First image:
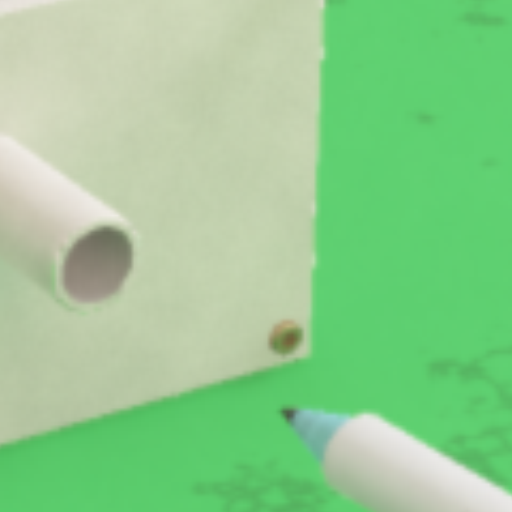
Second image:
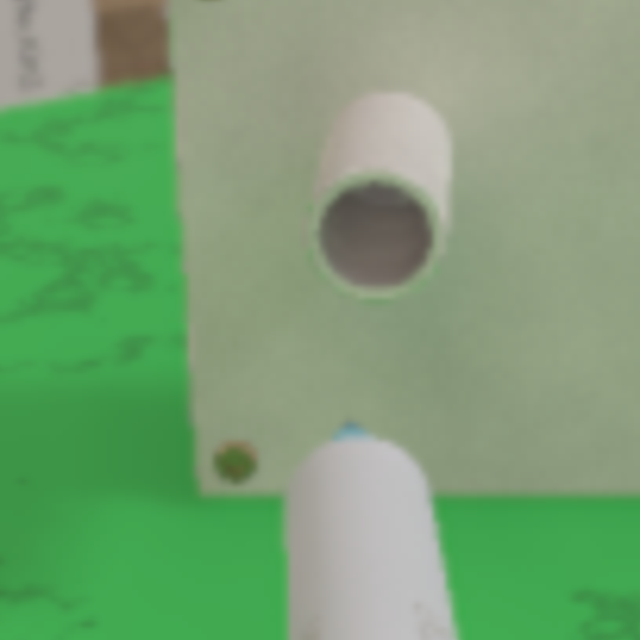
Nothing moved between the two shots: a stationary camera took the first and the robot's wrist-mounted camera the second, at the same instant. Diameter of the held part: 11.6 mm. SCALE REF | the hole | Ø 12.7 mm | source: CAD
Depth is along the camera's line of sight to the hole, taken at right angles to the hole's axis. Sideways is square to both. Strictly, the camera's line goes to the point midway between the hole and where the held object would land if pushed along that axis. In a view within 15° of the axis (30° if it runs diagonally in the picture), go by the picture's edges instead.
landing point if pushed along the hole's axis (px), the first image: (98, 274)
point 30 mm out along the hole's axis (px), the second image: (359, 332)
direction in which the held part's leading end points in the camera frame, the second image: [-0.10, -0.39, 0.92]
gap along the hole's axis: 49.3 mm
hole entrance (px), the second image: (375, 235)
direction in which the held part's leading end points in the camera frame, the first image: [-0.52, -0.40, 0.75]
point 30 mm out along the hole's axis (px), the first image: (207, 345)
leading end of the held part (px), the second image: (349, 426)
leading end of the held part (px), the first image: (283, 410)

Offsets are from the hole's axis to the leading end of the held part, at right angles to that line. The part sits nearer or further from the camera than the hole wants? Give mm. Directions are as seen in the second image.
Further, 1.5 mm.

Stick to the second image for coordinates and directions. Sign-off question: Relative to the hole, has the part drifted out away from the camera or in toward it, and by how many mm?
Out away from the camera, 1.5 mm
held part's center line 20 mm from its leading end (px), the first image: (377, 466)

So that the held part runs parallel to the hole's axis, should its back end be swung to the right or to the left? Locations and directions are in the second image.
left

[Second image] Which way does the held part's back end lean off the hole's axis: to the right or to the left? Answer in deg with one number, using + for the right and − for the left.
+6
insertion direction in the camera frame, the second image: [0.00, -0.39, 0.92]
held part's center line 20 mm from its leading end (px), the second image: (360, 528)
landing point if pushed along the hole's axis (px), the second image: (377, 249)
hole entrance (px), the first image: (97, 265)

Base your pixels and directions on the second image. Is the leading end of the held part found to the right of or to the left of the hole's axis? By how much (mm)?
0.4 mm right
